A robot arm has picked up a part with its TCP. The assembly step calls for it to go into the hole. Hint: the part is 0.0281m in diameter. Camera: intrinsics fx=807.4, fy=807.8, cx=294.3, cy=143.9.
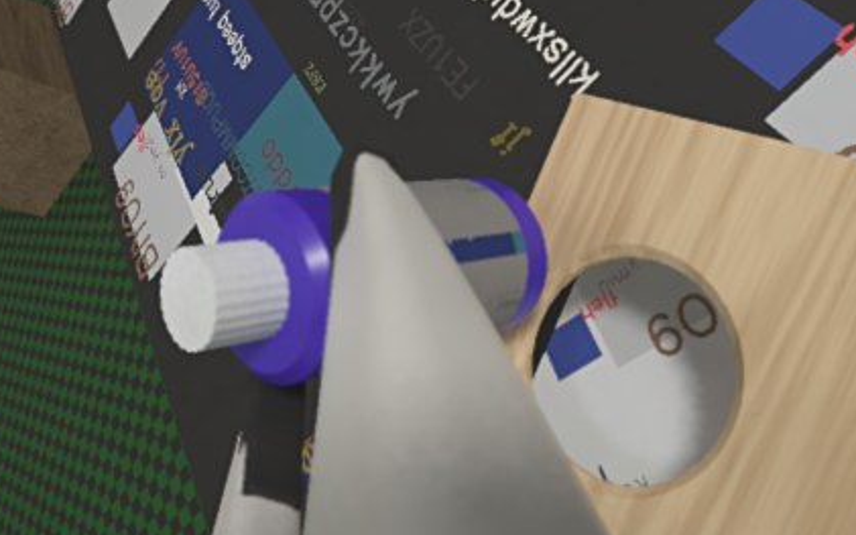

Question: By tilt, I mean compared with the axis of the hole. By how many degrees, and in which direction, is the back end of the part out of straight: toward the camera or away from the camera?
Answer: 6°, toward the camera
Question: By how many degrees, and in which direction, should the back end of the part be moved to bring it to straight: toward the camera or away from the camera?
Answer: 6°, away from the camera
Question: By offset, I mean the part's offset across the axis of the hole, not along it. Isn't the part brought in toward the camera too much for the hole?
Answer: No
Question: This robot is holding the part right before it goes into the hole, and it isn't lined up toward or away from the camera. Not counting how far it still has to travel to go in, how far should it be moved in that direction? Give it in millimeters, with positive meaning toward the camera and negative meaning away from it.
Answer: +24.1 mm
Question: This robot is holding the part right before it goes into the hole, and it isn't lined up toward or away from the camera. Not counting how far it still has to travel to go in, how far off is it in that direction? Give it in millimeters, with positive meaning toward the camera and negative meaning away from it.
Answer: -24.1 mm
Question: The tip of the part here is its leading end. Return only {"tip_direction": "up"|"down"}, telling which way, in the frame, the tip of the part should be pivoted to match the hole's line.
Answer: {"tip_direction": "down"}
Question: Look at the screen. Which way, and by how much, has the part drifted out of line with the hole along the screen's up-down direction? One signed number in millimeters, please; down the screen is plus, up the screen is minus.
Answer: -11.8 mm
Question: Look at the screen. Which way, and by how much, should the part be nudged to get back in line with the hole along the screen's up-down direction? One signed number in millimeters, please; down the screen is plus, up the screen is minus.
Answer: +11.8 mm
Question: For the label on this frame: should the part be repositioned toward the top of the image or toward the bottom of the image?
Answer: Bottom
